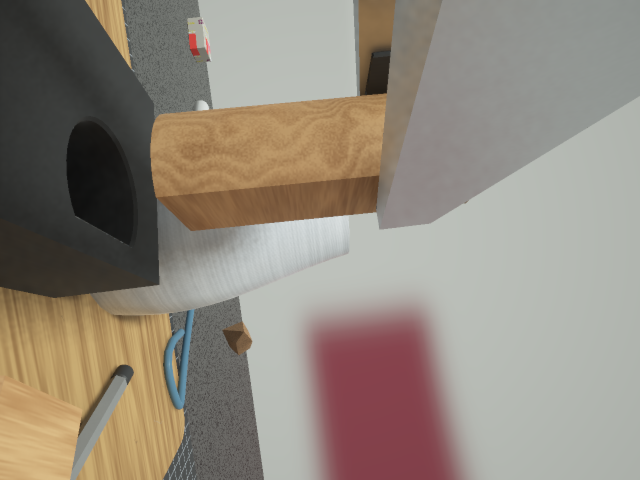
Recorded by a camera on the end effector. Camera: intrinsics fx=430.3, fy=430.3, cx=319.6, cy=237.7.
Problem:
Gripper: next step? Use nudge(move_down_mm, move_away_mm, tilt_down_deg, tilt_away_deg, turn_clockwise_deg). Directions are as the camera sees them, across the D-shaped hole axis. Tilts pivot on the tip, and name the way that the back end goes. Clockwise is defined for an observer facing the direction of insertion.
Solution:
nudge(0.8, -0.7, -1, 0, 0)
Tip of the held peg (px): [174, 181]
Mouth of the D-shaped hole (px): [108, 191]
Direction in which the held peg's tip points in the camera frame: [-0.99, 0.10, -0.04]
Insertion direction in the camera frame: [-0.99, 0.12, -0.03]
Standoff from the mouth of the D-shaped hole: 18.9 mm
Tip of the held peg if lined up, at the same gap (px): [174, 184]
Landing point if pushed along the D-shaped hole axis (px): [108, 188]
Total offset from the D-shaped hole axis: 1.1 mm
